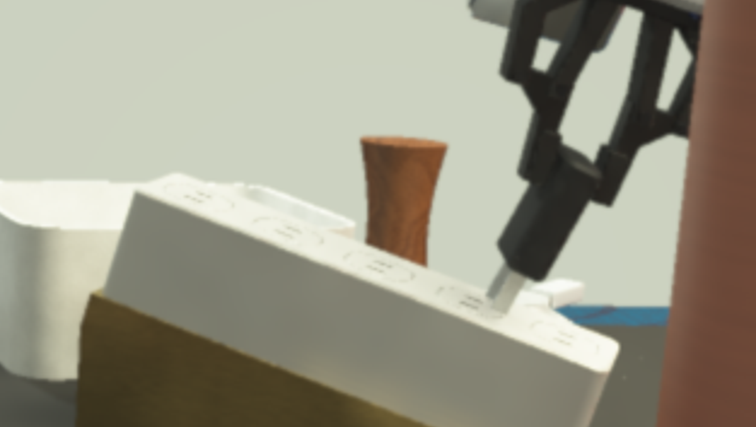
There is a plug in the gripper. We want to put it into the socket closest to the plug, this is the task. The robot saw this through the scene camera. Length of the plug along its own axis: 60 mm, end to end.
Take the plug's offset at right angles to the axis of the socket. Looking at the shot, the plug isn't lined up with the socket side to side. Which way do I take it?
Left

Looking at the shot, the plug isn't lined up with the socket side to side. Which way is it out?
Right

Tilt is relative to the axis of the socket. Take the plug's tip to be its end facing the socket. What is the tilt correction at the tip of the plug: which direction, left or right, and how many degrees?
Right, 9°

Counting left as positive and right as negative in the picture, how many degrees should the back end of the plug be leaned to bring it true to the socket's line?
9°

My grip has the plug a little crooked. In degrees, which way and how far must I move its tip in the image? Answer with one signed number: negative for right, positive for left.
-9°
